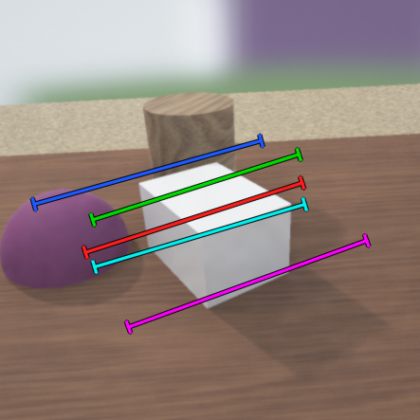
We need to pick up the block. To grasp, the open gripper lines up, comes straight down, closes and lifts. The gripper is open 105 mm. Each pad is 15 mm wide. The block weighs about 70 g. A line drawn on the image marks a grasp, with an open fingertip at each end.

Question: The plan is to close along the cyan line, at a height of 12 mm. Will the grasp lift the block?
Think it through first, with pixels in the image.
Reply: Open fingertips: [94, 266] and [304, 204]
Way in: clear.
The fingers overlap it by 21 mm from their tips.
Width at the pads: 41 mm
Once gripped, the pads press on it about 5° from head-on.
Weight: about 70 g
Center of mass: [212, 227], 3 mm horizontally from the middle of where it's gripped
The pads can hold that.
Answer: Yes
